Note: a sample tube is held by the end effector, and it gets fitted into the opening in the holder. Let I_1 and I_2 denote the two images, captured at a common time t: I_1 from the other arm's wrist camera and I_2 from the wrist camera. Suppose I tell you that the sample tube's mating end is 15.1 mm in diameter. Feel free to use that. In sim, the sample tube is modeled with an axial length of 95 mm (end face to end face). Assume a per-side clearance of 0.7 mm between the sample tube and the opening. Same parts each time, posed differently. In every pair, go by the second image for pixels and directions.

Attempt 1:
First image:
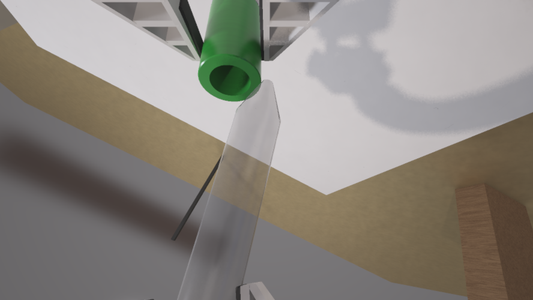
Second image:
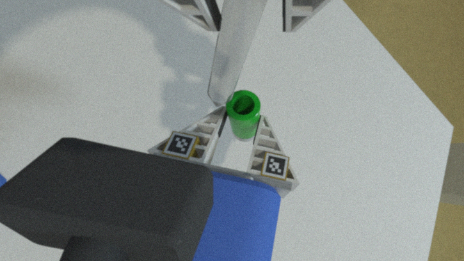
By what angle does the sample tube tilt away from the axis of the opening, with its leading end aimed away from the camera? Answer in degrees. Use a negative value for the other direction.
-2
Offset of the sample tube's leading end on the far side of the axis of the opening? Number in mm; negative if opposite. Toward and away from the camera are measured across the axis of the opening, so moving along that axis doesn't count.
-1.1
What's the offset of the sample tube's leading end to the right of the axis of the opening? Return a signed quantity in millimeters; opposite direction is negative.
-17.4
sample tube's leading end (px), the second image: (217, 104)
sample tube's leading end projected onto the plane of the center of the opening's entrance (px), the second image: (219, 110)

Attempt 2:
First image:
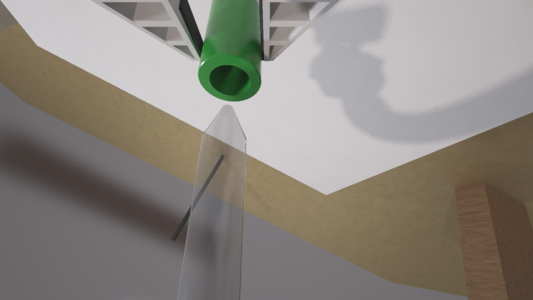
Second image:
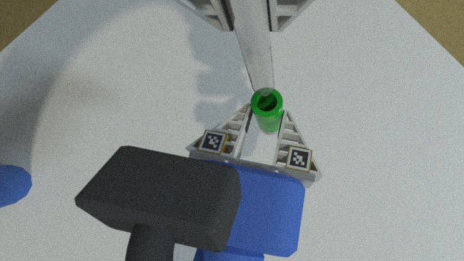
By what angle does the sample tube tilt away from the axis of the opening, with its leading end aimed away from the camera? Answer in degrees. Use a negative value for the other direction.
0
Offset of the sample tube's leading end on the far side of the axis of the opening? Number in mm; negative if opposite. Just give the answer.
0.0
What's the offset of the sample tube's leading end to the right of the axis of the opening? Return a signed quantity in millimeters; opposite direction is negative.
0.0
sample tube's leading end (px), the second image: (265, 94)
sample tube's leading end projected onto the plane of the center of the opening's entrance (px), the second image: (266, 101)

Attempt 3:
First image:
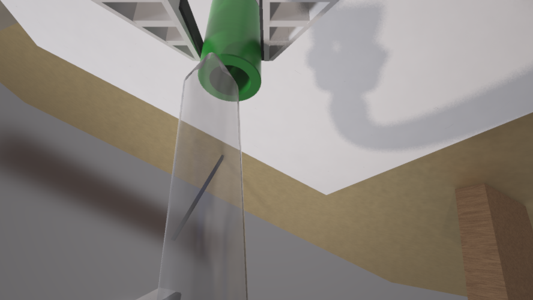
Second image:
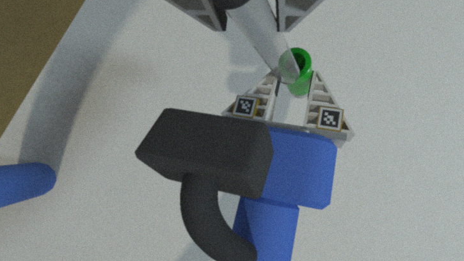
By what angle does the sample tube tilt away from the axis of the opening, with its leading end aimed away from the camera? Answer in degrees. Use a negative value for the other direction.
-2
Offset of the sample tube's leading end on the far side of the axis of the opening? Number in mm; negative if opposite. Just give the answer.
-16.0
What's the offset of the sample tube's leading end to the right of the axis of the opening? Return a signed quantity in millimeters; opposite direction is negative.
-5.1
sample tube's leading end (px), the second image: (292, 80)
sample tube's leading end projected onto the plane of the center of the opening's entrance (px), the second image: (293, 84)
